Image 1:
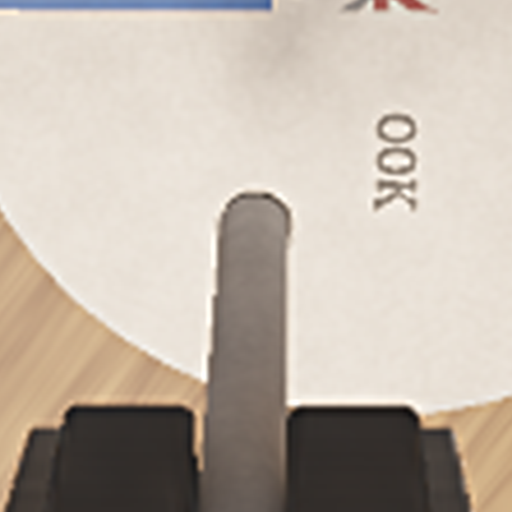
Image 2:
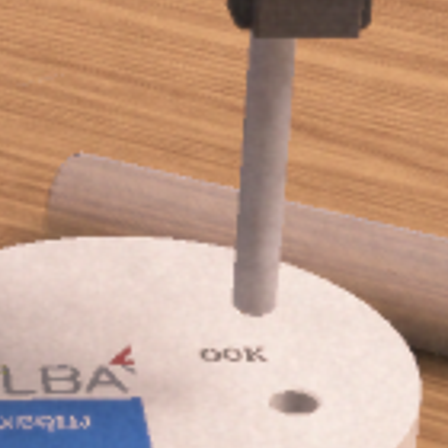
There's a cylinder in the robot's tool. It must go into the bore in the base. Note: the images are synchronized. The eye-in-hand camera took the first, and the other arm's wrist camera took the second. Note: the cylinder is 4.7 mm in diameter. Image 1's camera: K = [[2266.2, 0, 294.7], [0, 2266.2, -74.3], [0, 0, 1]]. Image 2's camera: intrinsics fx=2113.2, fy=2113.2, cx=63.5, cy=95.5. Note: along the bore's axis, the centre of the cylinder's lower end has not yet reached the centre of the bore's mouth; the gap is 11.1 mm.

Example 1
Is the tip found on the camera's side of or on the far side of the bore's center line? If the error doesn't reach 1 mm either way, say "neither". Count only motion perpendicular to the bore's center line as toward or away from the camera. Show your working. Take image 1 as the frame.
Image 1: tip at [253, 224], bore at [256, 226]
Image 2: tip at [253, 308], bore at [293, 400]
Let g be the gap along the axis, d the offset away from image 1's camera, and s the offset to the right in image 1
s ≈ -0.2 mm
In image 1 it looks -0.1 mm out along the axis: 0.4 g + 0.91 d = -0.1
In image 2 it looks 9.1 mm out along the axis: 0.86 g + 0.09 d + 0.5 s = 9.1
Solving: g = 11.2 mm, d = -5.0 mm
So: camera's side

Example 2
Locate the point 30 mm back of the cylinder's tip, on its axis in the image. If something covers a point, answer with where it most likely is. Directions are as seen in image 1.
[244, 450]

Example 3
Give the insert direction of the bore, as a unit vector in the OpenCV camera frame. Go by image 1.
[0.00, -0.28, 0.96]

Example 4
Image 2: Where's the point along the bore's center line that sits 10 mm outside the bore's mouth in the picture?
[300, 317]

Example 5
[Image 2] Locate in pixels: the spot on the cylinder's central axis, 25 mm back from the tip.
[269, 87]

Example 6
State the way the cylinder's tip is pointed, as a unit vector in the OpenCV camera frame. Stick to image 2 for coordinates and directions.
[-0.03, 0.92, 0.38]

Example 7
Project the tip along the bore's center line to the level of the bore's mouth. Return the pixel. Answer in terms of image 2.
[247, 401]

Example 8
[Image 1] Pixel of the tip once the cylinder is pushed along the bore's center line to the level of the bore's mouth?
[256, 161]
